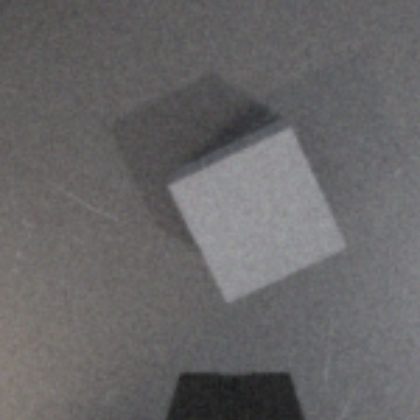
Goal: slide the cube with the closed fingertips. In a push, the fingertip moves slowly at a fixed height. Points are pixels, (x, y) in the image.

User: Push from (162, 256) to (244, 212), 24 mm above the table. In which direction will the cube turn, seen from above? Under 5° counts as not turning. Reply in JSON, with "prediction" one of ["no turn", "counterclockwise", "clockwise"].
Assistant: {"prediction": "no turn"}
